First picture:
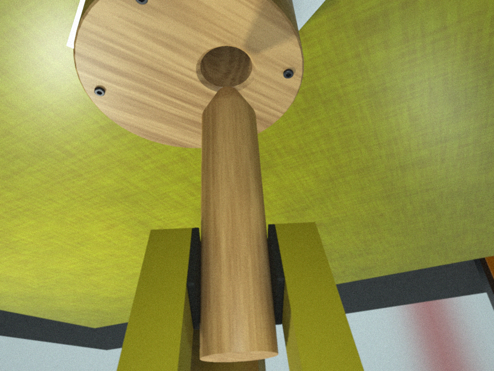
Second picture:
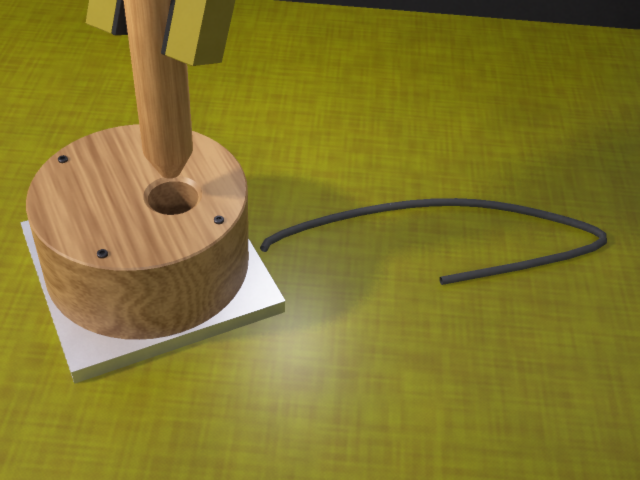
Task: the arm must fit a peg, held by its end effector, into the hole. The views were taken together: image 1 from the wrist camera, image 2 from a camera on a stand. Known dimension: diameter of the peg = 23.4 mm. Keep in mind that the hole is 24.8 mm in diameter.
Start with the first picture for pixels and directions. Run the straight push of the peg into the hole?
Yes. It's lined up and straight, so push it straight in.
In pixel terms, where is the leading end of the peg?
[227, 94]
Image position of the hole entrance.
[226, 70]
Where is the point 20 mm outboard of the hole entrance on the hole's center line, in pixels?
[227, 101]
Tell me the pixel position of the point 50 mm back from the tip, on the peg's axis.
[231, 189]
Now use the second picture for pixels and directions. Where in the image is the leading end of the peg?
[170, 171]
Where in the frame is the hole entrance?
[172, 194]
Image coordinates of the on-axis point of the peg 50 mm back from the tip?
[161, 85]
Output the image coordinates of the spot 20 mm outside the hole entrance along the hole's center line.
[169, 163]
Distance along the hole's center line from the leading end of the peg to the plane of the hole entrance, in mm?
15.3 mm
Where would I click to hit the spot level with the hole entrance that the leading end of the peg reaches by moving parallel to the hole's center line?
[172, 195]
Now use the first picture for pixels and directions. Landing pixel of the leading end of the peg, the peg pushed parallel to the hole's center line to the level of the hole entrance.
[226, 71]
